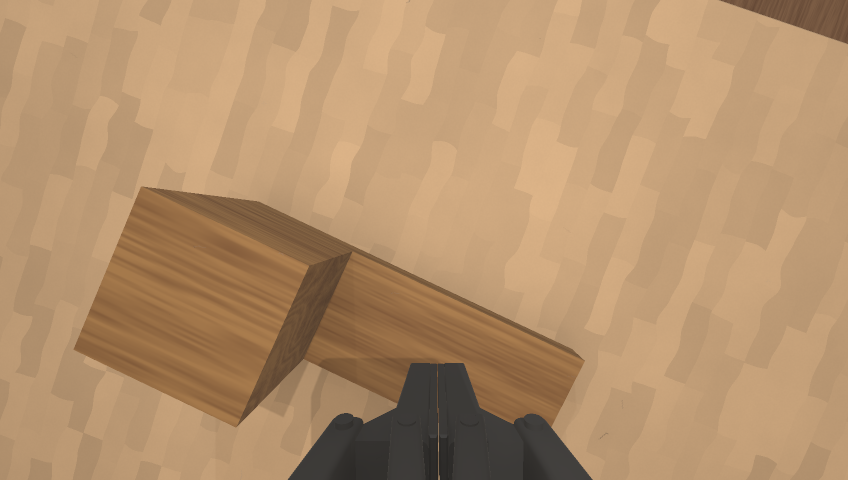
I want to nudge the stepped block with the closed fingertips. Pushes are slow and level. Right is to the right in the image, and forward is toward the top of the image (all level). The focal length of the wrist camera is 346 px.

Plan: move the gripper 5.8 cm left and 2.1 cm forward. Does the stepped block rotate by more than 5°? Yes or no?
No

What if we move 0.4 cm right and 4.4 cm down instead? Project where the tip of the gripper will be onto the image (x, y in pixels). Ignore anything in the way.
[444, 348]

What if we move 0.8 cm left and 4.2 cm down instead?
[420, 351]

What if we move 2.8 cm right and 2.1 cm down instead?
[506, 370]

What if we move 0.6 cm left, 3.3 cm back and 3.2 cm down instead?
[423, 432]

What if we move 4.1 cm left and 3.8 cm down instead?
[349, 353]

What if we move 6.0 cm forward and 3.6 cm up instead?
[439, 220]

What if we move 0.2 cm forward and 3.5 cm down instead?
[438, 353]

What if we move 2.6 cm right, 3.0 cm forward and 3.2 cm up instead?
[544, 342]
